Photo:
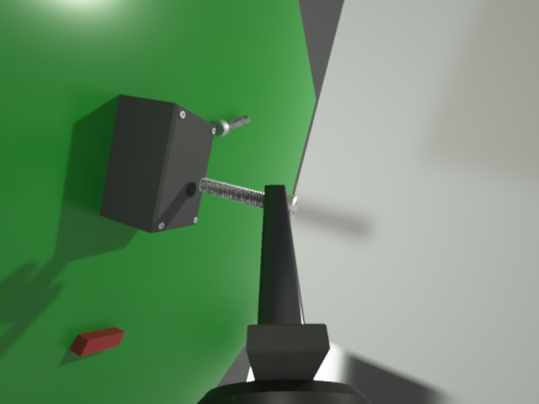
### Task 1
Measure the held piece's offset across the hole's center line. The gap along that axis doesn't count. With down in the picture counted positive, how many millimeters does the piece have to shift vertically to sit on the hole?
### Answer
6.4 mm

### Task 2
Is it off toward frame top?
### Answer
Yes

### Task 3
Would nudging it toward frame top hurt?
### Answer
Yes
